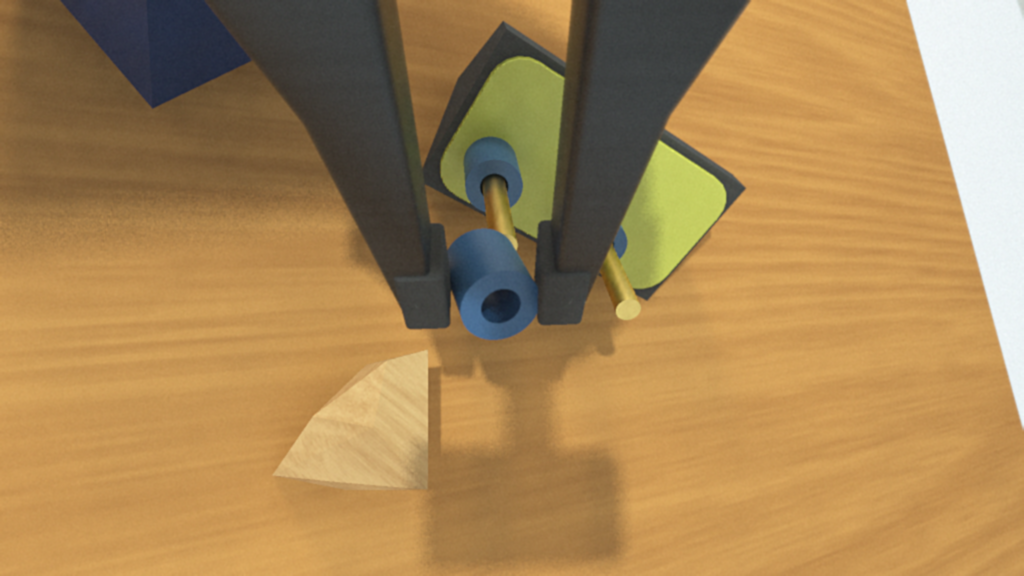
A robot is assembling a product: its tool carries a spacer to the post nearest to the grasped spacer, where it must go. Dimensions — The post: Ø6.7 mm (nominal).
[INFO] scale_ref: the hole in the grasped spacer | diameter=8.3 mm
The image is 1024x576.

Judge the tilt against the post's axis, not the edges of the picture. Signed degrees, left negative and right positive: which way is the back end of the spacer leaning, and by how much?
+11°
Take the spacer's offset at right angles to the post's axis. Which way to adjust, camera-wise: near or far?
Far.
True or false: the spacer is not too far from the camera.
True
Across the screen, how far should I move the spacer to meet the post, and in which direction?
6.0 mm to the right
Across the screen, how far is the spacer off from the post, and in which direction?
6.0 mm to the left
